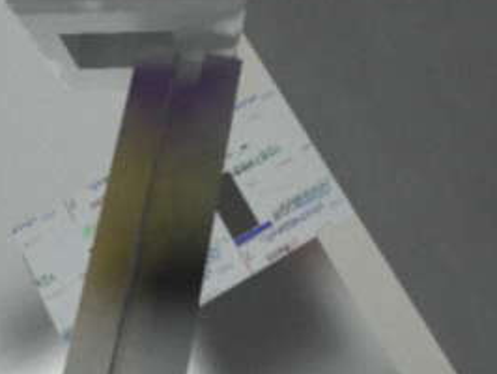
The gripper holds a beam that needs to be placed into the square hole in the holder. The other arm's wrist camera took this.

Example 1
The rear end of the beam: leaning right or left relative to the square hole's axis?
left
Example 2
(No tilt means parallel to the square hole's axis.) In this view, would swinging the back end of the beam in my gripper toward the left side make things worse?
Yes
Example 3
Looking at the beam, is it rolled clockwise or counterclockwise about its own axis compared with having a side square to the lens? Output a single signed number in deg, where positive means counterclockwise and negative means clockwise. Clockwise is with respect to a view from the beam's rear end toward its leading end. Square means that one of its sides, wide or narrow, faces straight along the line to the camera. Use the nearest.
+4
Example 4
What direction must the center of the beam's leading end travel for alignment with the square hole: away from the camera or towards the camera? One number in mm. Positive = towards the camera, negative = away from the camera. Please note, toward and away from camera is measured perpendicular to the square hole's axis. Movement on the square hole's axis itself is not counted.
+2
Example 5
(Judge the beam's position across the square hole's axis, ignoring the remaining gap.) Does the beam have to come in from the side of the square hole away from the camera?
Yes
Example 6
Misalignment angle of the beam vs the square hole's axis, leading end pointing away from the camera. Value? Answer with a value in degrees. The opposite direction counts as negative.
-1
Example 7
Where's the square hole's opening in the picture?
(122, 51)
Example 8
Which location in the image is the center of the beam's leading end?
(191, 66)
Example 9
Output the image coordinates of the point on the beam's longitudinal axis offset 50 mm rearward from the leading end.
(139, 323)
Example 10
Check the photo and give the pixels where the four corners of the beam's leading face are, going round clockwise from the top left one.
(139, 40), (243, 59), (236, 88), (147, 71)
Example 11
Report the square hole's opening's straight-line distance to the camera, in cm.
12.8 cm
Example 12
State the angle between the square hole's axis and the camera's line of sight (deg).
71°
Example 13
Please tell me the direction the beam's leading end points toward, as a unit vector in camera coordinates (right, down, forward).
[0.20, -0.93, 0.30]
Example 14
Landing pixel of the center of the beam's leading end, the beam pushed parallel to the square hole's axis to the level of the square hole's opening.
(191, 55)
